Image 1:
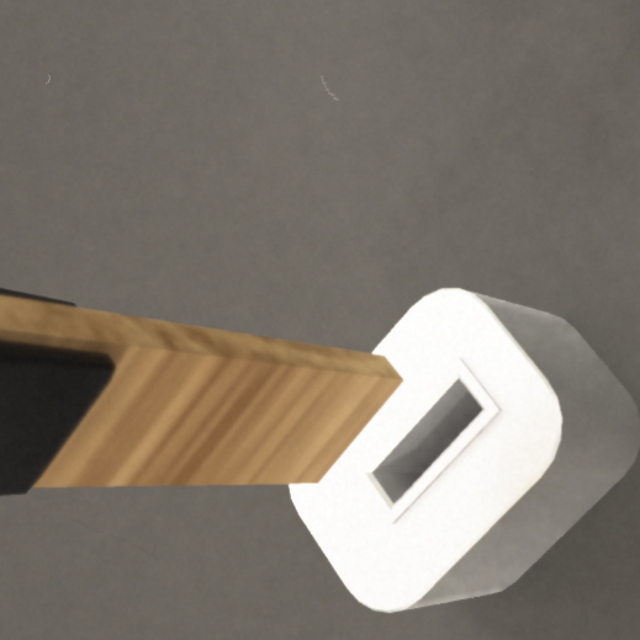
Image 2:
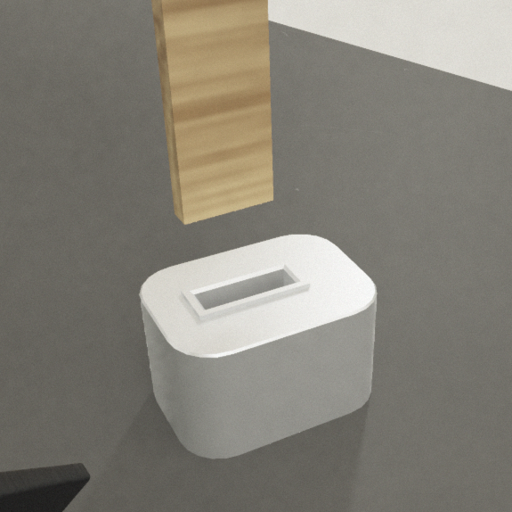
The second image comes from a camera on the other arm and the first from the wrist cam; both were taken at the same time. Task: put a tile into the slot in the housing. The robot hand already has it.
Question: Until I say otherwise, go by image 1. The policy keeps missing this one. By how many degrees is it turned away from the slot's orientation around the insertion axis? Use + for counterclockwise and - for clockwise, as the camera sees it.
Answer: 2°
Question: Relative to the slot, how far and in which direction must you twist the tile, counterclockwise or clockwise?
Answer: Twist it 2° clockwise.
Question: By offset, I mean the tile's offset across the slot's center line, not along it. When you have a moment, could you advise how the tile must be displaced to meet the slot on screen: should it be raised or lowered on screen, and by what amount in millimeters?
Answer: Lowered, 2 mm
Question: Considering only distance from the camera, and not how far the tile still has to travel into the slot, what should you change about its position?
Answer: Move it farther from the camera
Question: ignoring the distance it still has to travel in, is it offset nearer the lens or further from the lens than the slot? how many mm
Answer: nearer the lens, 3 mm
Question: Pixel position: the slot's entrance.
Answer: (423, 441)
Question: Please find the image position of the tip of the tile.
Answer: (352, 420)
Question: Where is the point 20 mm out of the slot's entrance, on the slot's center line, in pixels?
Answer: (338, 437)
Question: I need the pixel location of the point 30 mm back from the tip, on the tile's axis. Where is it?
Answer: (179, 408)
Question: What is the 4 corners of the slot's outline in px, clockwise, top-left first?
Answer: (456, 377), (480, 409), (391, 504), (368, 472)
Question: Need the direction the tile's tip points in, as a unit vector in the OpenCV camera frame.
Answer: [0.46, 0.06, 0.89]
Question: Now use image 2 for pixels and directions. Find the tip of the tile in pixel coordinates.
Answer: (224, 207)
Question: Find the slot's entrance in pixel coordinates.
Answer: (245, 286)
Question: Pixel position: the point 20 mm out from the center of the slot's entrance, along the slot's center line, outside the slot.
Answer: (241, 206)
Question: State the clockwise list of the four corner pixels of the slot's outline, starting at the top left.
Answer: (193, 291), (283, 266), (296, 280), (205, 307)
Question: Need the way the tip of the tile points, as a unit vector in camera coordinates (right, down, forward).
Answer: [-0.01, 0.80, 0.60]
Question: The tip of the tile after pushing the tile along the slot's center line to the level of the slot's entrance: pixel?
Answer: (230, 290)
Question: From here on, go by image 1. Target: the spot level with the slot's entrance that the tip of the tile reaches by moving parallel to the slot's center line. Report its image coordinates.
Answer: (438, 426)
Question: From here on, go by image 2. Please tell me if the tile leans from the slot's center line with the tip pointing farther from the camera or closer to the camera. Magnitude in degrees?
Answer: 0°
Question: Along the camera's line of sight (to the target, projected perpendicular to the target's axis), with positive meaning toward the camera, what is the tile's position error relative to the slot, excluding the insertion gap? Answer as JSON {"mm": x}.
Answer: {"mm": 1}
